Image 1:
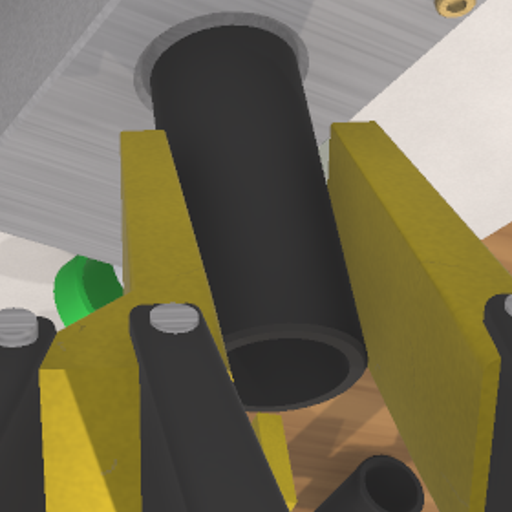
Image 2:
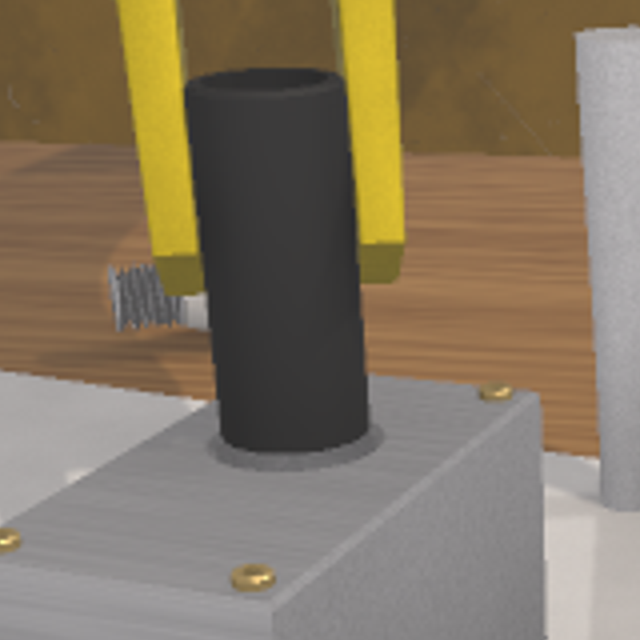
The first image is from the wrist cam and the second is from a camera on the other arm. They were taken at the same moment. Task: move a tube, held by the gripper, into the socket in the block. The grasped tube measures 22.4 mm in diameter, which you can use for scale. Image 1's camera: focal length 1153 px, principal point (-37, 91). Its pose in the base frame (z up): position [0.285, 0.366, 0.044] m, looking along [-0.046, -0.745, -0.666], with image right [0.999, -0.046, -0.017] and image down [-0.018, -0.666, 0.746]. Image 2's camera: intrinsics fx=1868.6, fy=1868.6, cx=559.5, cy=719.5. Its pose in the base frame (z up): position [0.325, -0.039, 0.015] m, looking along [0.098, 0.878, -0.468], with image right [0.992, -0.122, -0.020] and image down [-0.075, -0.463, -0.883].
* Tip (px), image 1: (223, 76)
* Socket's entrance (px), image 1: (220, 73)
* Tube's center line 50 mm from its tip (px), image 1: (276, 370)
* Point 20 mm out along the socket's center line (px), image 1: (238, 175)
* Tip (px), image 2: (296, 429)
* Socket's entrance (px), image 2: (295, 440)
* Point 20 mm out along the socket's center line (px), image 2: (284, 309)
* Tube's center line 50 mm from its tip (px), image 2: (264, 83)
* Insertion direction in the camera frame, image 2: [0.02, 0.88, 0.47]
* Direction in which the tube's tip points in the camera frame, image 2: [0.02, 0.88, 0.47]
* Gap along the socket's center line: 0.15 cm
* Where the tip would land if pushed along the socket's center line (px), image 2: (296, 438)
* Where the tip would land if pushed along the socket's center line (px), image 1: (221, 69)

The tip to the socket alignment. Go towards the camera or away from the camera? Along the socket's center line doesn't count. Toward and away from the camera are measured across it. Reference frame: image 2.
Towards

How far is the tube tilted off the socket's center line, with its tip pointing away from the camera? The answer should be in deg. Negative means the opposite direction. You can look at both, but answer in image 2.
0.0

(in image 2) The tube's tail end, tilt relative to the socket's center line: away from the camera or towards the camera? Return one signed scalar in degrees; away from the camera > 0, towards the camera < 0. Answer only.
0.0
